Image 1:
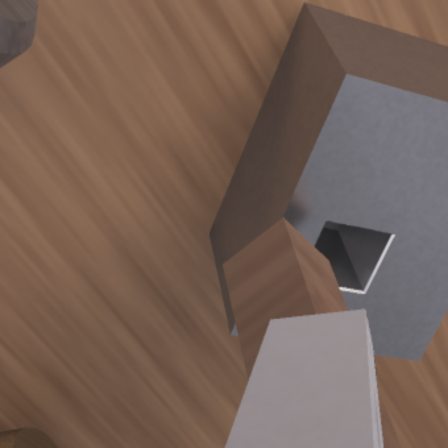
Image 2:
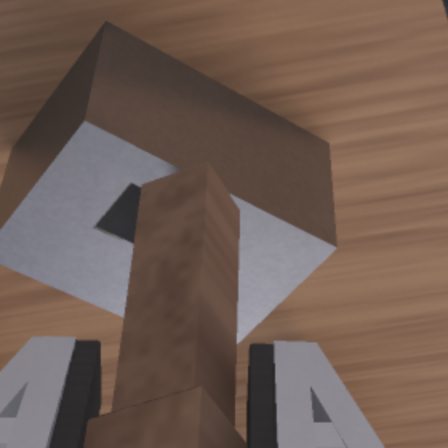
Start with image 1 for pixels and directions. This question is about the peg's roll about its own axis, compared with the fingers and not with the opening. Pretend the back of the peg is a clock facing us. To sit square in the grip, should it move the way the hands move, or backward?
It should move the way the hands move, 27°.

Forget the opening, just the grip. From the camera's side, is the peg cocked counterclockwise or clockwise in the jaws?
counterclockwise

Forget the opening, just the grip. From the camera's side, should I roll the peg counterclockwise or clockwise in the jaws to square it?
clockwise

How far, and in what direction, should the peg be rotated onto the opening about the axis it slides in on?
31 degrees counterclockwise

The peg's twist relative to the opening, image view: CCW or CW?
CW

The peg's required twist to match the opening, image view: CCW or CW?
CCW

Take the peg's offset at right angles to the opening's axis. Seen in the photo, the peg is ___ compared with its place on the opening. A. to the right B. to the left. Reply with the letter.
B

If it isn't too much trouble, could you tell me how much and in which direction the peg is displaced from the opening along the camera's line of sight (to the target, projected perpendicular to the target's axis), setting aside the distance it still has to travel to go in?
6.7 mm toward the camera
